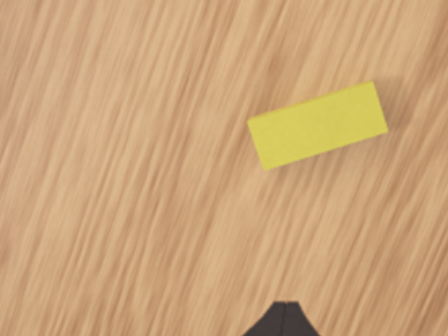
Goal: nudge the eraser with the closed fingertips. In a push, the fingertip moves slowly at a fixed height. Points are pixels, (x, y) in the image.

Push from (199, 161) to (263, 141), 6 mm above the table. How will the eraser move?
It slides along with almost no turn.
